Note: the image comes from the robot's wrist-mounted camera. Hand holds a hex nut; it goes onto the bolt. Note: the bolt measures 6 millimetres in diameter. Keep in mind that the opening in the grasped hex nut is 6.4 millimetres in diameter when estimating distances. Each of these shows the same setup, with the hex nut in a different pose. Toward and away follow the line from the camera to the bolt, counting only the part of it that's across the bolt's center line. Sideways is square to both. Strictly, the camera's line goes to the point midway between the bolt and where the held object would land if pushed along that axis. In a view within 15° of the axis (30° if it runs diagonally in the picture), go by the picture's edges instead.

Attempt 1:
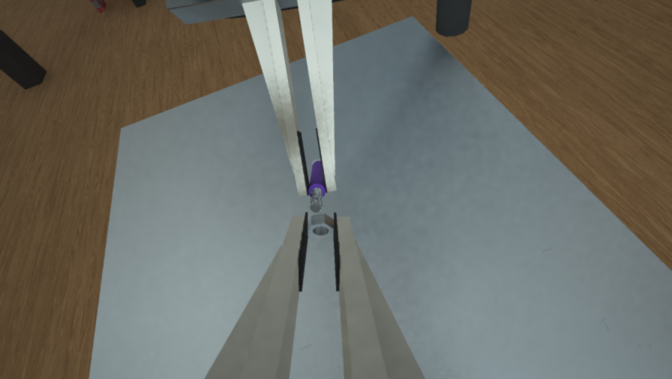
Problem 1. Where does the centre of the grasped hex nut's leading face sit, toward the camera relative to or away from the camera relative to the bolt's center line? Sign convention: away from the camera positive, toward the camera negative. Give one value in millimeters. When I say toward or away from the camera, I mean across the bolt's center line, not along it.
-3.8

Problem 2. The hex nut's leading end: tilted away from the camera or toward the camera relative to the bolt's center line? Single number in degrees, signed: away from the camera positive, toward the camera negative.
-30

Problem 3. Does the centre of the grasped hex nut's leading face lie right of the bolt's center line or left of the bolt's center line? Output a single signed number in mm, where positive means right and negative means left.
2.6

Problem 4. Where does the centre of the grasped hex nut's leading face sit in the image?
[320, 220]

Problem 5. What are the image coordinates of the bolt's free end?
[315, 207]

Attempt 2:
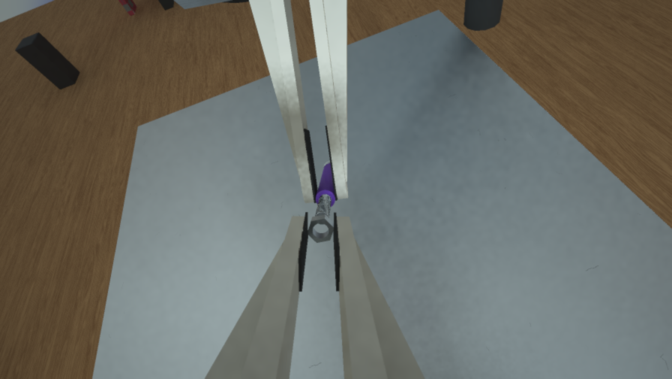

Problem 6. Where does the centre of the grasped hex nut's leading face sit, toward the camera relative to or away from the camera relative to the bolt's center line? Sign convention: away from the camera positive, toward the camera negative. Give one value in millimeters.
3.2

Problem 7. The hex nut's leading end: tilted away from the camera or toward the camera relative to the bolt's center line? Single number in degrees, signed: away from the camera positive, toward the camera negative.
3

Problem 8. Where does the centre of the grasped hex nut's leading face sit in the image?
[321, 225]

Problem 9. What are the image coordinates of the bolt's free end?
[321, 218]

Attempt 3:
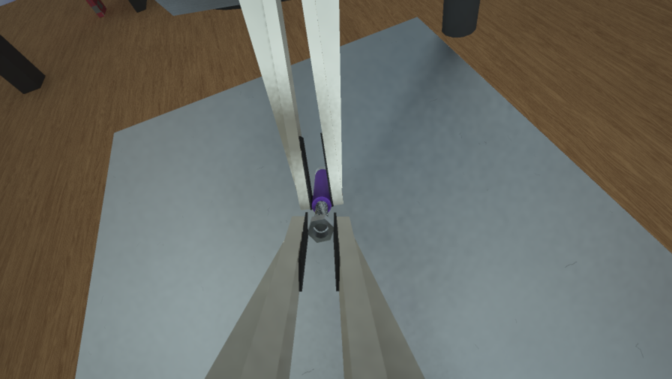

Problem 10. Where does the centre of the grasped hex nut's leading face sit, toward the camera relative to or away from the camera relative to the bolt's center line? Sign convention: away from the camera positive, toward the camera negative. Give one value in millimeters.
0.0

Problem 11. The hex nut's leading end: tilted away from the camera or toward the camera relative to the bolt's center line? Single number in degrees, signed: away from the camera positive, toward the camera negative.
0

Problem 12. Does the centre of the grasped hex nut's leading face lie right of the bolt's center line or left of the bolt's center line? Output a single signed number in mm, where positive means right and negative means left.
0.0

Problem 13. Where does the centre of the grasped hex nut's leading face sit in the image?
[321, 225]

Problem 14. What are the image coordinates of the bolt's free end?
[321, 225]

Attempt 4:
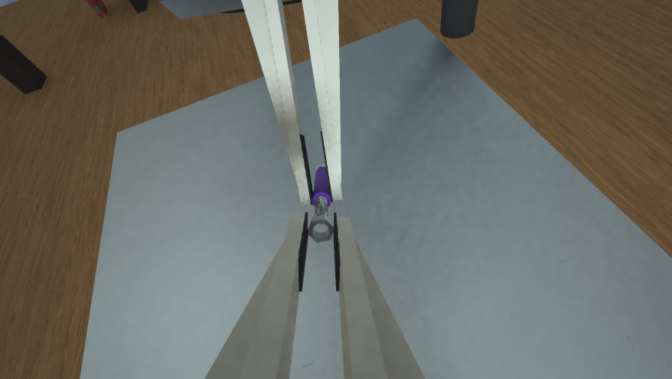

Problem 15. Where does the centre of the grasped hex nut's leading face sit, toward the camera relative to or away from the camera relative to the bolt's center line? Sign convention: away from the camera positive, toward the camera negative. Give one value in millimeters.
-0.2

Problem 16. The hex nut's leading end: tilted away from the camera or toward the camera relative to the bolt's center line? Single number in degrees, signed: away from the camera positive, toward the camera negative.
0

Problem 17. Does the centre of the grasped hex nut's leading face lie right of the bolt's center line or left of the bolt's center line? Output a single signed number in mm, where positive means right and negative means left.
0.1

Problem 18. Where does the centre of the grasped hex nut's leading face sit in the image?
[321, 225]

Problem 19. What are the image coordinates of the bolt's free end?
[321, 218]

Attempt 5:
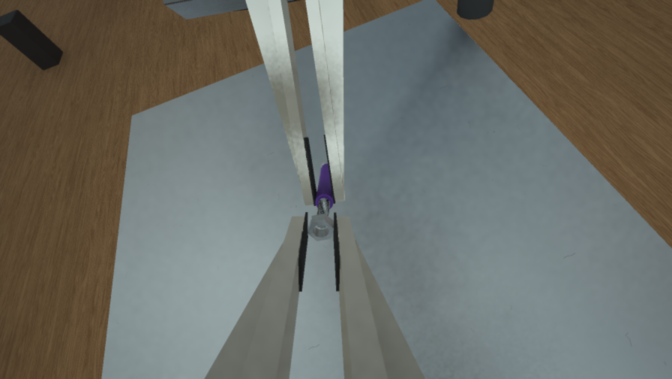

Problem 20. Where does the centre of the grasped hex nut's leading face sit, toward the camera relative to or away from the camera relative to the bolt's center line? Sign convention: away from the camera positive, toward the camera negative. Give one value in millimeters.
-6.1

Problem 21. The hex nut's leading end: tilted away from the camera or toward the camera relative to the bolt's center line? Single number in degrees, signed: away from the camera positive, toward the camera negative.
-9

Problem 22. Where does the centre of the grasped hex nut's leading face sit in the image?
[321, 223]

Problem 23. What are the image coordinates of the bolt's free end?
[322, 223]

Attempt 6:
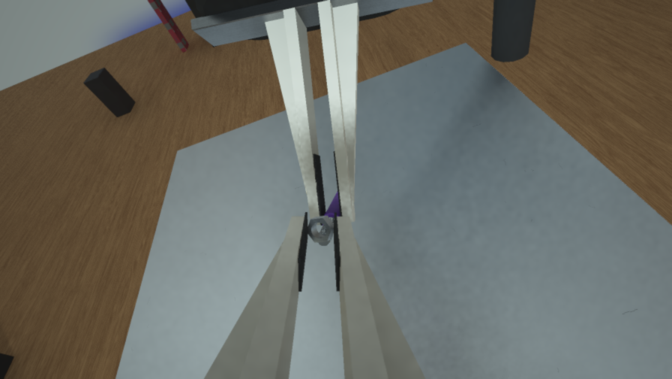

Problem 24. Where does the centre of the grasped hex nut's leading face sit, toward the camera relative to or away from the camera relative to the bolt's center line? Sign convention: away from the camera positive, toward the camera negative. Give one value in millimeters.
-5.8

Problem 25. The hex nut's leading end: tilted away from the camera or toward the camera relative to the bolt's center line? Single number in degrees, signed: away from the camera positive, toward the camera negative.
0

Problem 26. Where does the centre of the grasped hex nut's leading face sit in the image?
[323, 227]

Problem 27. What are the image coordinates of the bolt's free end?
[323, 240]

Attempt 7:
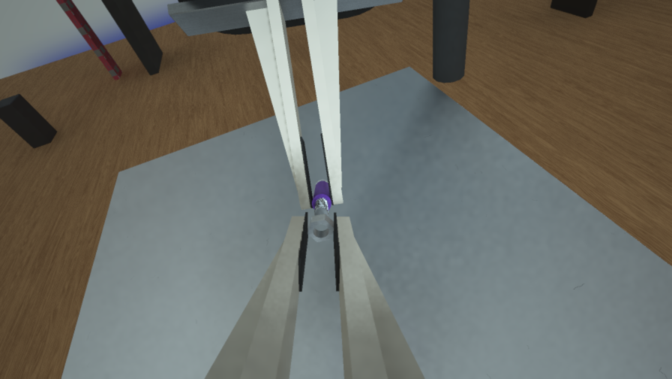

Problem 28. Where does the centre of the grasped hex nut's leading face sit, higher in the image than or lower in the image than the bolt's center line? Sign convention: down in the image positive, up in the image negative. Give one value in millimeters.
4.0

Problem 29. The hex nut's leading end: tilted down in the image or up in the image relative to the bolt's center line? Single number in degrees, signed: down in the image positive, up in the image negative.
-17

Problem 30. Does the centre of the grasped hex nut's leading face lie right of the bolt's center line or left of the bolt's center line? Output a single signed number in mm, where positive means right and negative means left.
0.0

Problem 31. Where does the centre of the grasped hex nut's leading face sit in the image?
[321, 224]

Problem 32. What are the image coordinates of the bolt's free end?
[321, 213]

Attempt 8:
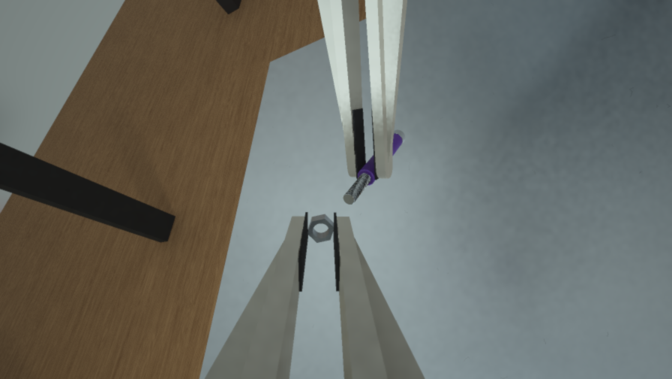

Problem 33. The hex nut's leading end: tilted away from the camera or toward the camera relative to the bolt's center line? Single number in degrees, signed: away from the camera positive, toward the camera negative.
27

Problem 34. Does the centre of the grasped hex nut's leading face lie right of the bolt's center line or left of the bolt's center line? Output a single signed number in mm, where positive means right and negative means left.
-2.3

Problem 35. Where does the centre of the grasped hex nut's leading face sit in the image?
[321, 225]

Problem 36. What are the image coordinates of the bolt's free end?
[348, 199]
